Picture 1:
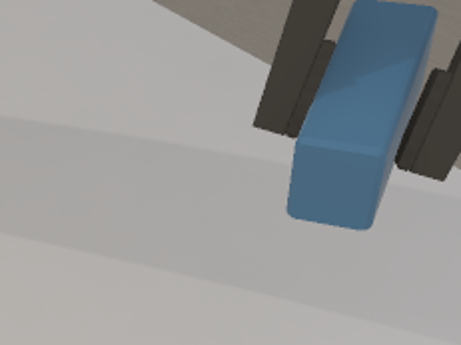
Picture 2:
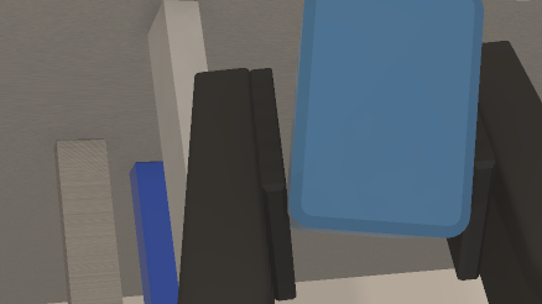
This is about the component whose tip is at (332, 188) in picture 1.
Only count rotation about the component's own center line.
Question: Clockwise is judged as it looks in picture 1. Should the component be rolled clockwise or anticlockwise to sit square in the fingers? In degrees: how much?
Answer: 10° clockwise
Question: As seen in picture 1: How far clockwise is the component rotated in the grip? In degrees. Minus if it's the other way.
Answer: -10
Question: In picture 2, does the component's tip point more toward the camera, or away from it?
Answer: away
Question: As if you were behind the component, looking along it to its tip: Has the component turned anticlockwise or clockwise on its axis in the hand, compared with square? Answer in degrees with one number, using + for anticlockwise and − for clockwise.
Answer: -10
